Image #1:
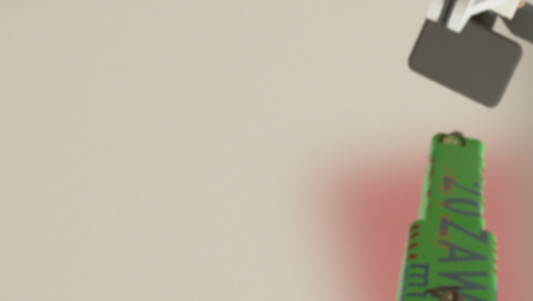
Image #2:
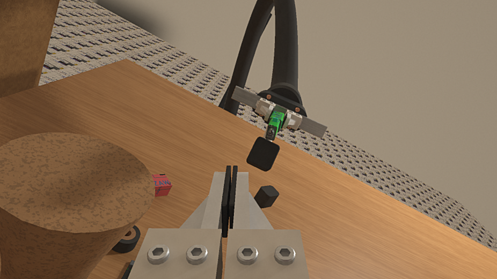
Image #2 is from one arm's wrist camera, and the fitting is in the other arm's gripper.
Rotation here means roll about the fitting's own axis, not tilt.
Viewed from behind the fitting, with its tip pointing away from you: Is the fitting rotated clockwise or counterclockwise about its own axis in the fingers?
Clockwise
